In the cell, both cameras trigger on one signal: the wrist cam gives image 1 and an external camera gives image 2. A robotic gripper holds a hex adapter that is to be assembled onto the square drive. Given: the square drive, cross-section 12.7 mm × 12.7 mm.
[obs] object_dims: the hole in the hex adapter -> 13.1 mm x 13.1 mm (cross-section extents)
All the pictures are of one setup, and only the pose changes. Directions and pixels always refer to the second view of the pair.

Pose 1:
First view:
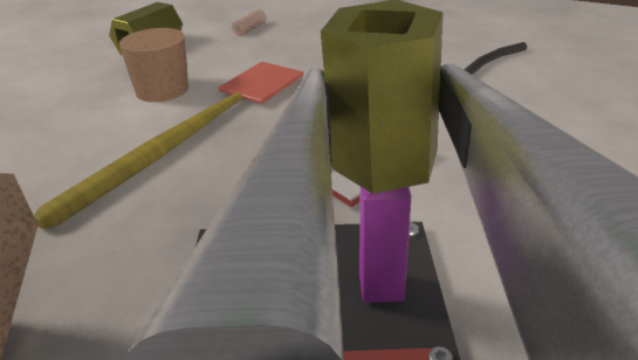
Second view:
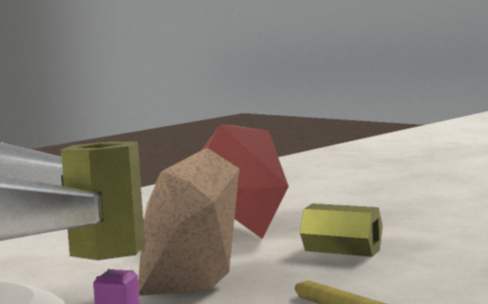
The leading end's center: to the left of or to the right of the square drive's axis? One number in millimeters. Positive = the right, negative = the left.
-2.0
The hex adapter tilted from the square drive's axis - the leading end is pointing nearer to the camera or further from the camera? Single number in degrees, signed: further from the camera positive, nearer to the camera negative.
-3.3
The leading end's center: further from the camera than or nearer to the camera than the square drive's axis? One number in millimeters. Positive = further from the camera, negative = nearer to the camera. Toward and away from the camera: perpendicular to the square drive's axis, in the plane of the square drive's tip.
1.5
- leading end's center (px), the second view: [108, 251]
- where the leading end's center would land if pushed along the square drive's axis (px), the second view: [109, 272]
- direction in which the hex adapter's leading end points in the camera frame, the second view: [0.07, 0.99, 0.09]
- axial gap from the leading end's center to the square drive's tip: 7.8 mm

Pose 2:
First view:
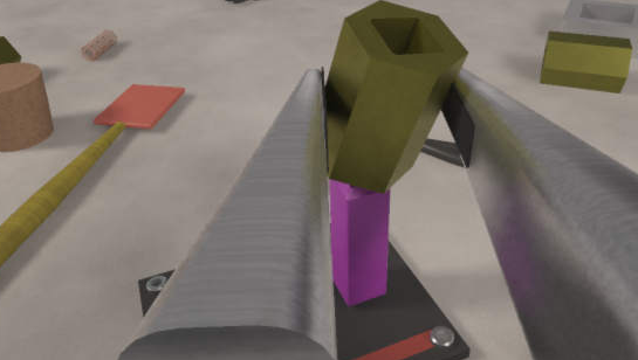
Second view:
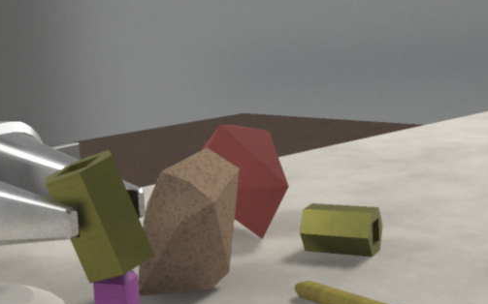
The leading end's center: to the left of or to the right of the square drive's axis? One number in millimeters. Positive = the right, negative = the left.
2.2
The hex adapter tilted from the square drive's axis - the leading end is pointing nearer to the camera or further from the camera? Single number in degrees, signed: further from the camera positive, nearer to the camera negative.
0.0
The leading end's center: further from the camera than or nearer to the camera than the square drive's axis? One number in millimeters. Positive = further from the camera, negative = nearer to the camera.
-3.5
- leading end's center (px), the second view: [120, 264]
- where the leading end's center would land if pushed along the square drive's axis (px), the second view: [121, 275]
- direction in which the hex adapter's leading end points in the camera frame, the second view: [0.39, 0.91, 0.15]
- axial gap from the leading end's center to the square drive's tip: 4.2 mm
